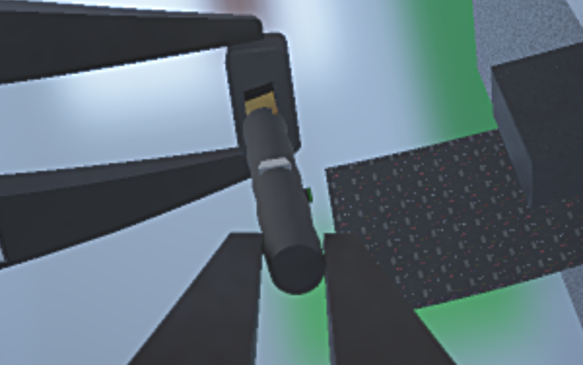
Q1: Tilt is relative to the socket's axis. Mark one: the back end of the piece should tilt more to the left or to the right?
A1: left
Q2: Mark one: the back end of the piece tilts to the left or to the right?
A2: right
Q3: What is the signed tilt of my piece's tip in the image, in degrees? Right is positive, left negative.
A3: -5°
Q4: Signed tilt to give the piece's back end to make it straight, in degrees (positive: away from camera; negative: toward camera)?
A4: -4°
